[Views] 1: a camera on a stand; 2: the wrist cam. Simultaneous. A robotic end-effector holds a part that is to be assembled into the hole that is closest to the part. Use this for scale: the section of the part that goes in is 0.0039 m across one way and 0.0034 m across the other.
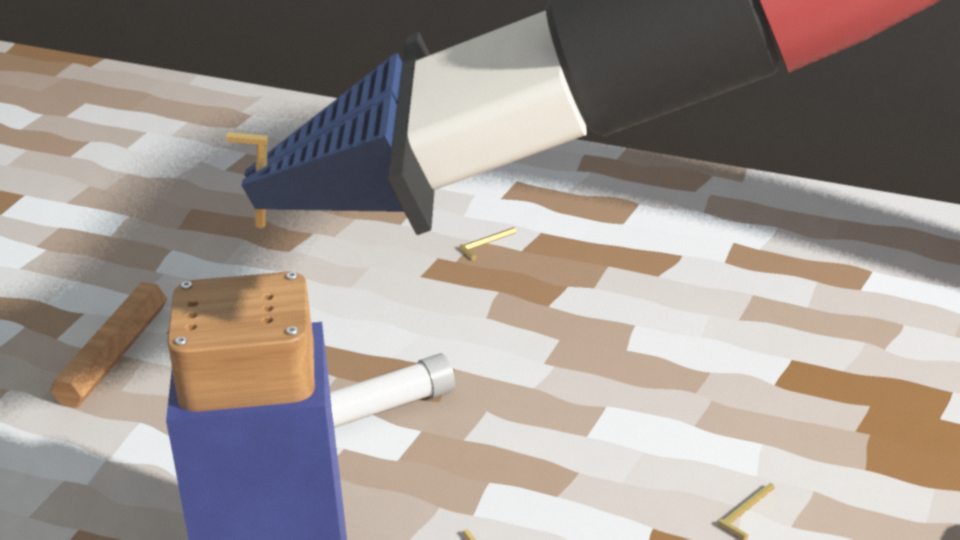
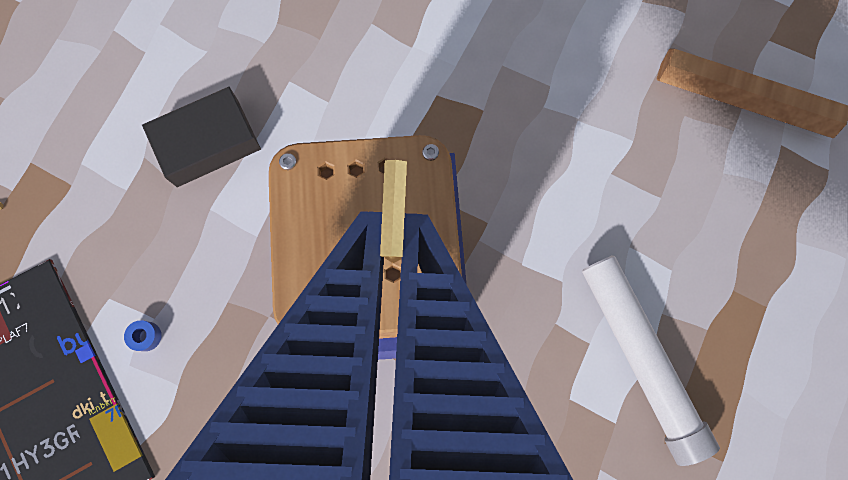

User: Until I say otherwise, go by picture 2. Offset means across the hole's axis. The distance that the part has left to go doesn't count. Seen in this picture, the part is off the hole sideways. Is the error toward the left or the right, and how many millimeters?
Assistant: Toward the right, 0.8 mm
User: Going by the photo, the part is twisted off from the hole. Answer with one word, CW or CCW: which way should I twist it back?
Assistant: CCW
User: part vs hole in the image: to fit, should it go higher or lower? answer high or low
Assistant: high
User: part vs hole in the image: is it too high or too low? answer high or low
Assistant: low
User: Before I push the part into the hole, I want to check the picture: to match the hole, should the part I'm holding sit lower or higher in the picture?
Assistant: higher
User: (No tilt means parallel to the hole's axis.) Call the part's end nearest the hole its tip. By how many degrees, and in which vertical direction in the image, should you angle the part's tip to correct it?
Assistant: 7.6° down
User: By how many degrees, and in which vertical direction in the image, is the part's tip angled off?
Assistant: 7.6° up
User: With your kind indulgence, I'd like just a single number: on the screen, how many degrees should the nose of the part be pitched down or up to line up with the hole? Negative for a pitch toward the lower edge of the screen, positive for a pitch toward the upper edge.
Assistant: -7.6°
